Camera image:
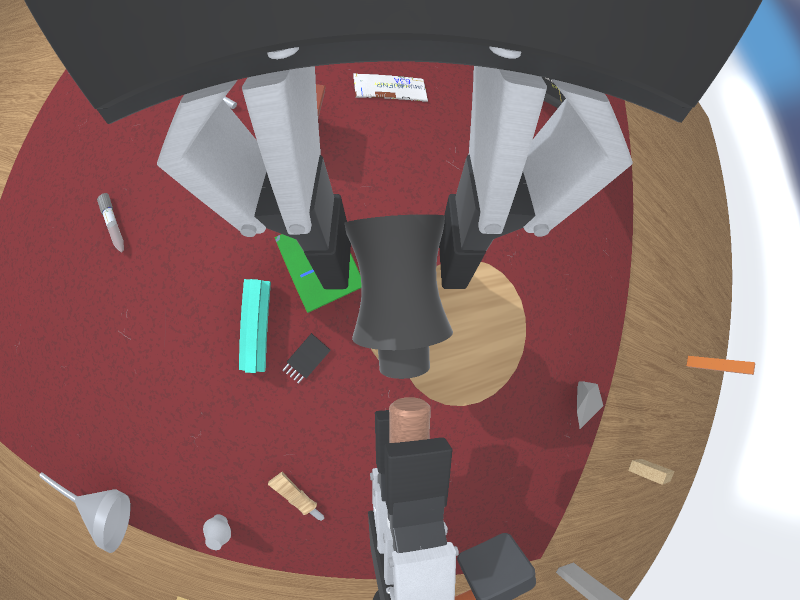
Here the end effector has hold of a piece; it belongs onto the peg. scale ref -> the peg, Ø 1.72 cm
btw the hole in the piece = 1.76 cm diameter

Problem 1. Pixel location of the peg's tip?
(410, 403)
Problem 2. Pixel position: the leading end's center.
(404, 368)
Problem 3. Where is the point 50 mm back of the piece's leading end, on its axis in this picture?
(397, 253)
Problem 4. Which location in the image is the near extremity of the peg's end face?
(410, 411)
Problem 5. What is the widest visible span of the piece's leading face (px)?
50 px
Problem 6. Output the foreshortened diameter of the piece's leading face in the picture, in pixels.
19 px
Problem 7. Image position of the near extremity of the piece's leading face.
(404, 379)
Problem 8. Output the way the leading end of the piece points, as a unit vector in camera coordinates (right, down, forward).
[0.07, 0.98, 0.17]
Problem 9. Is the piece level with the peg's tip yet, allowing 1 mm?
No
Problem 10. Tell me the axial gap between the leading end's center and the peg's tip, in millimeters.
12 mm
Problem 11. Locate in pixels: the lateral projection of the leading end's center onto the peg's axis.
(410, 377)
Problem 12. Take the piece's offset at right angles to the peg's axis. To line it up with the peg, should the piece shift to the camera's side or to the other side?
the camera's side
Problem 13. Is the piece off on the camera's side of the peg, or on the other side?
the other side
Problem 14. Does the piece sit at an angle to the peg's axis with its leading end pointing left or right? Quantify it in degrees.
Right, 3.8°
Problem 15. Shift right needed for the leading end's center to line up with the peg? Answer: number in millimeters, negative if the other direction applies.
2
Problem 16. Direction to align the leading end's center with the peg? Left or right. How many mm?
Right, 2 mm
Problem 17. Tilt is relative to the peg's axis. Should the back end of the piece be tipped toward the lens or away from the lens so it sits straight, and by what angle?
Away from the lens, 4.4°
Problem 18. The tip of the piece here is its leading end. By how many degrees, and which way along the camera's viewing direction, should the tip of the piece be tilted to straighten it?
4.4° toward the camera
